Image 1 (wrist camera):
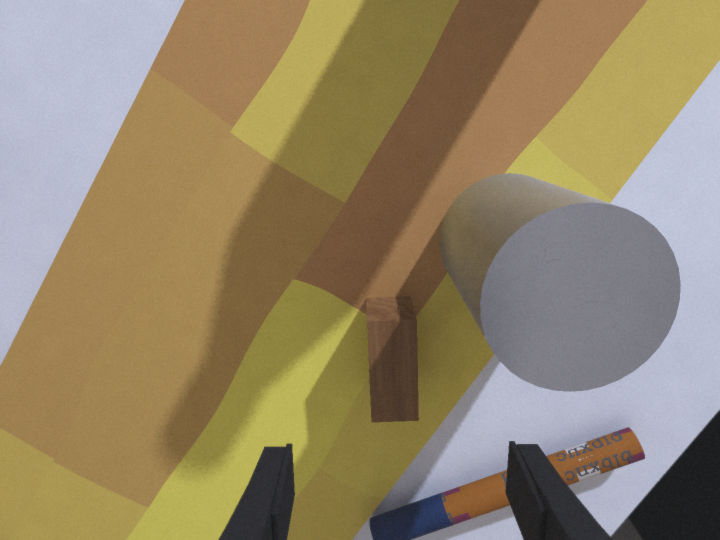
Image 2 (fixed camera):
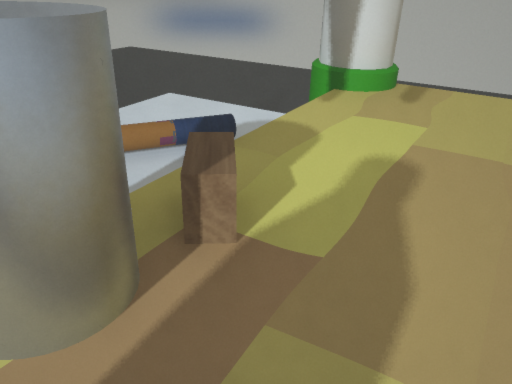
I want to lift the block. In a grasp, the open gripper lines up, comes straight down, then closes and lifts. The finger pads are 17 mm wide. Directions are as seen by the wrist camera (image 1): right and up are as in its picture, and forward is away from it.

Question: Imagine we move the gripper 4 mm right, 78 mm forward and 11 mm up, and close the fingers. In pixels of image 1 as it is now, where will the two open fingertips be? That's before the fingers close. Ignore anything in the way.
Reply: [325, 375] and [466, 374]

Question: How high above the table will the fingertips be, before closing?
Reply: 35 mm

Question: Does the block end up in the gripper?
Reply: No
